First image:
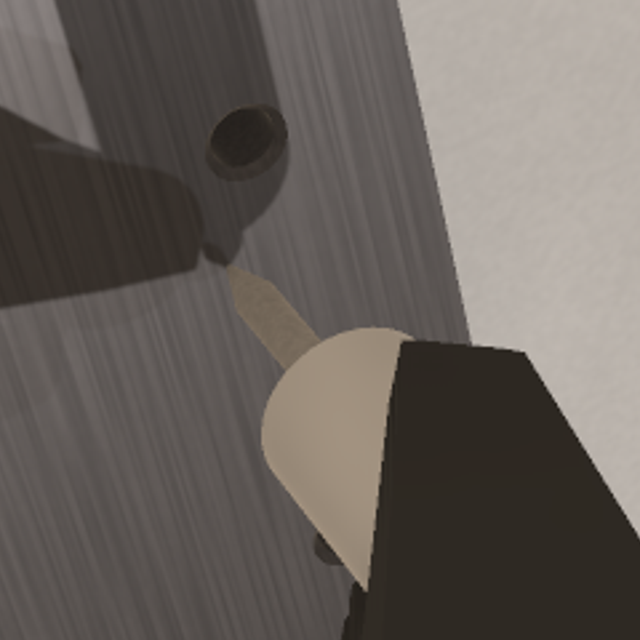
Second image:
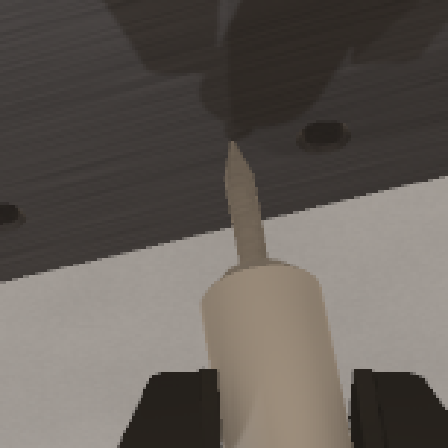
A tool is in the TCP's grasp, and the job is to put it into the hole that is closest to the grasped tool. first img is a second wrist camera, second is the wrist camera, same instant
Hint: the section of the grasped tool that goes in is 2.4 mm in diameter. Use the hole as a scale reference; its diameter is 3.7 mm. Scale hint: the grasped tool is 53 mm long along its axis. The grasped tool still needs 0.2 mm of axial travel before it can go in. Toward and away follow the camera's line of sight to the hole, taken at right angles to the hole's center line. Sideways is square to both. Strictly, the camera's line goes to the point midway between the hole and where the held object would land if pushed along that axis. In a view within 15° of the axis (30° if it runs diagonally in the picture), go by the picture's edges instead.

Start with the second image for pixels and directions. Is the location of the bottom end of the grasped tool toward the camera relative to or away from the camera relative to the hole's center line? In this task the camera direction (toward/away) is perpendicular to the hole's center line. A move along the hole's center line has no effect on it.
Toward

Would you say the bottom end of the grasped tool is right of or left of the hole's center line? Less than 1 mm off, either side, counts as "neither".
Left

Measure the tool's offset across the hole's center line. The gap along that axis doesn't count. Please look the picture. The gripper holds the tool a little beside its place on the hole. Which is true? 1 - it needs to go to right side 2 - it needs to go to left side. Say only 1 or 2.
1

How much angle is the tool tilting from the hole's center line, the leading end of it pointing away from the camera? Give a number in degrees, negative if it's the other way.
-1

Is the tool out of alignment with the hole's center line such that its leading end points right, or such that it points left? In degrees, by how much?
Left, 4°

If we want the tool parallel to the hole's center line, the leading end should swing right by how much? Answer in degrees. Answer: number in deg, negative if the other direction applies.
+4

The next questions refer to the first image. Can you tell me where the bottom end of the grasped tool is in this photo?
[229, 267]

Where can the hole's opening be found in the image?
[246, 142]

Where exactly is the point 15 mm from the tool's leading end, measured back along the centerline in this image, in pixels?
[344, 404]

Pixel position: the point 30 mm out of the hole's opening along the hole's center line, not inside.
[494, 465]

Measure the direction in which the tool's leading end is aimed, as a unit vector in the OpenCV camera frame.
[-0.38, -0.51, 0.77]

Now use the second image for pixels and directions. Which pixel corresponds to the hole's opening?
[323, 137]

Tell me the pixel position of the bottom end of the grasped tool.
[232, 142]

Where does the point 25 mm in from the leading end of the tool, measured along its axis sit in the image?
[278, 396]

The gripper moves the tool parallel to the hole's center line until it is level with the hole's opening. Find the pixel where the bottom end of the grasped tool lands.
[232, 140]

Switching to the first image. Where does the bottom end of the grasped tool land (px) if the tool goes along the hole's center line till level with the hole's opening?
[228, 266]

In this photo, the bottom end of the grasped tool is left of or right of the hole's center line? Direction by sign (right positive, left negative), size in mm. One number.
-5

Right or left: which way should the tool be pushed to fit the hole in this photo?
It should be pushed to the right.
